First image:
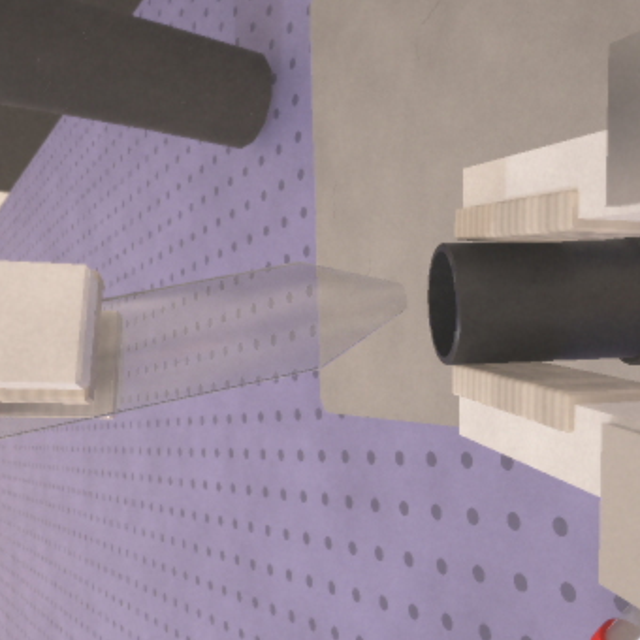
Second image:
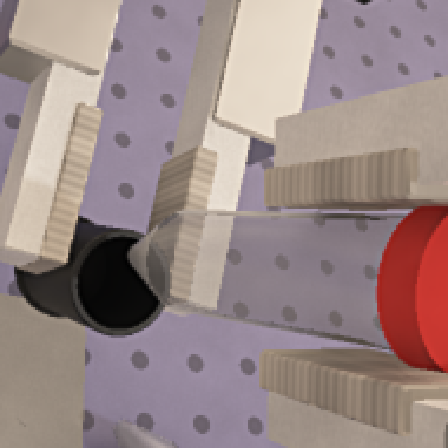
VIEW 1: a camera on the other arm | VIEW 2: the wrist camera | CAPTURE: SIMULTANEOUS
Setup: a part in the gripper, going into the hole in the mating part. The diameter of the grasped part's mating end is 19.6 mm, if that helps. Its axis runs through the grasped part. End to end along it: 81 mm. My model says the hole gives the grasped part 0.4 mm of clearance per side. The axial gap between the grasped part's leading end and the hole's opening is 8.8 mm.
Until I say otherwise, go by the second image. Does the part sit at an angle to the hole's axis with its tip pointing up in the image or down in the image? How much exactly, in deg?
4° down
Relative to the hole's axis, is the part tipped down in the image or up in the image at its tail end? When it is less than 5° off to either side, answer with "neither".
neither
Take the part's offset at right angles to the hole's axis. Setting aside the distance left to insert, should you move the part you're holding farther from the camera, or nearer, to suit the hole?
Farther
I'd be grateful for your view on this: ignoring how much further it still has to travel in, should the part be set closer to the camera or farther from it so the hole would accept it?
farther
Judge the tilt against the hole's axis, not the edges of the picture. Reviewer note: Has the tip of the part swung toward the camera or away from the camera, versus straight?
The tip has swung 10° toward the camera.
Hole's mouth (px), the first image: x=441, y=304
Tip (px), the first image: x=403, y=296
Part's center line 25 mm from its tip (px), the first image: x=267, y=323
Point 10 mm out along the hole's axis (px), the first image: x=390, y=305
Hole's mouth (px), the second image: x=122, y=283
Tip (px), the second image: x=138, y=255
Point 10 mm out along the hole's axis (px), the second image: x=140, y=288
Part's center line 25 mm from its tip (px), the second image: x=213, y=263
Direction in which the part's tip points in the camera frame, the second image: [-0.53, -0.05, 0.84]
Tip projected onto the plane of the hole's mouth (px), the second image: x=122, y=252
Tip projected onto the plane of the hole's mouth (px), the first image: x=450, y=294
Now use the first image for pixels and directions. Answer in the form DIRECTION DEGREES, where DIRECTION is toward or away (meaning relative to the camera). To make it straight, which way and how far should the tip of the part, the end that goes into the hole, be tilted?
toward 4
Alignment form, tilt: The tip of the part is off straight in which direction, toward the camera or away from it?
The tip is off straight by 4° away from the camera.
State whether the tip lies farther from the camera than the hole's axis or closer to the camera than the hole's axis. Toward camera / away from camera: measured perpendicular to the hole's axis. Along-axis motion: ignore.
Closer
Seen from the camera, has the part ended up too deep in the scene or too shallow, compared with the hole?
Too shallow
